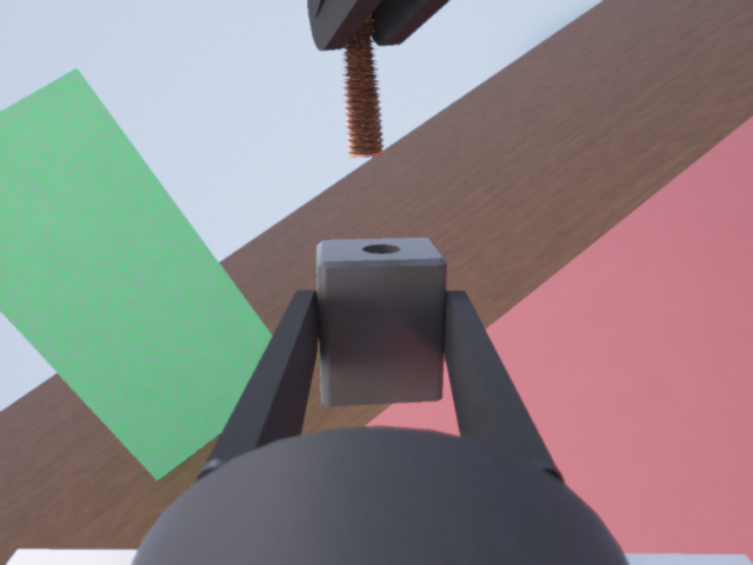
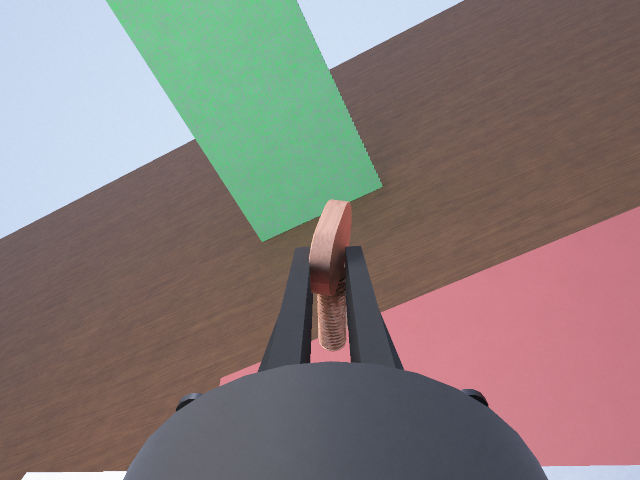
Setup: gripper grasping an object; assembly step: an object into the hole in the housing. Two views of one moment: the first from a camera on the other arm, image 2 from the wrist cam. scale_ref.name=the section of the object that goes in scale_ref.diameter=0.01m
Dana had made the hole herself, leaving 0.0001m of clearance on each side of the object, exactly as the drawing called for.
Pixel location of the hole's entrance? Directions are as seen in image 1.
(381, 249)
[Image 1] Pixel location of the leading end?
(366, 154)
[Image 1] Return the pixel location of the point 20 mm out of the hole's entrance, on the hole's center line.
(381, 172)
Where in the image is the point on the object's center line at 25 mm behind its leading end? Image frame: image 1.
(358, 53)
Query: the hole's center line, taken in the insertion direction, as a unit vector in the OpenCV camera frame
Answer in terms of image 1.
[0.00, 0.95, 0.30]
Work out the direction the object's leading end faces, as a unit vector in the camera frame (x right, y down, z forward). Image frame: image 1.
[0.07, 0.92, 0.38]
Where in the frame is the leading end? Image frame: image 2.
(332, 340)
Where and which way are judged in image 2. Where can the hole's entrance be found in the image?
(331, 402)
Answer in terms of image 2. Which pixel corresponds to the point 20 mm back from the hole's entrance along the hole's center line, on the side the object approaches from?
(335, 367)
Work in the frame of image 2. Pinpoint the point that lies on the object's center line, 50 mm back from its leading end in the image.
(331, 229)
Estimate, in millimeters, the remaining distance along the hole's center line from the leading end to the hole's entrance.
24 mm
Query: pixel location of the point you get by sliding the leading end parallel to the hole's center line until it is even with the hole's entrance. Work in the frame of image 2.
(327, 384)
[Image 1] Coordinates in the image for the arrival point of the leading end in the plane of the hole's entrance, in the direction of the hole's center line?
(367, 242)
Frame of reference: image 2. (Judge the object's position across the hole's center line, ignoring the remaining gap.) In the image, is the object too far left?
Yes
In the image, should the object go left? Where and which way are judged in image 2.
No
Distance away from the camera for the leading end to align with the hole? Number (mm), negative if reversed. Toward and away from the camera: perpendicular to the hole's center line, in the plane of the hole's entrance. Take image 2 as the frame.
-8
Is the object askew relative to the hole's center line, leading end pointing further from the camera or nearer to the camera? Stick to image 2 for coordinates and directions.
further
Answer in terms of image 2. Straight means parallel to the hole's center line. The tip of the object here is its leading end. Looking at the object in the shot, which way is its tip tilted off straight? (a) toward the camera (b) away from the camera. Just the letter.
b
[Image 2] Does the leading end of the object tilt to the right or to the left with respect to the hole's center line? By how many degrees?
right, 5 degrees
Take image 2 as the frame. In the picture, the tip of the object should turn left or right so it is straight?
left
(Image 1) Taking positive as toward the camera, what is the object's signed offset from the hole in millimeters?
-7 mm
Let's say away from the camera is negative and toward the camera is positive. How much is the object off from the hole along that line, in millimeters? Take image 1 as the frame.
-7 mm
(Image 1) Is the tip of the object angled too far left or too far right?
Too far right
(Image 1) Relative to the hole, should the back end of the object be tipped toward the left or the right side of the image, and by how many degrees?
Toward the right side, 4 degrees
